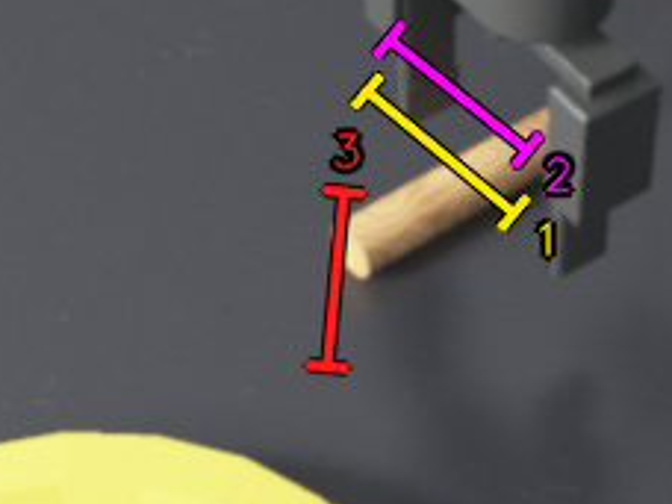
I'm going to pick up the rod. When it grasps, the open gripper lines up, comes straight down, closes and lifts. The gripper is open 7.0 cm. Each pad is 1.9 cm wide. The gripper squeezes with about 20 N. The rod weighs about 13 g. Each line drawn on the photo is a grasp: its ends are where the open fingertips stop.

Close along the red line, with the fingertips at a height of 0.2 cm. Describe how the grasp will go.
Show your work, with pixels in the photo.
Open fingertips: (343, 192) and (327, 366)
Way in: clear.
The fingers overlap it by 1.5 cm from their tips.
They meet a corner or a slope.
That's too steep for friction to hold.
Answer: It slips out as the fingers close.
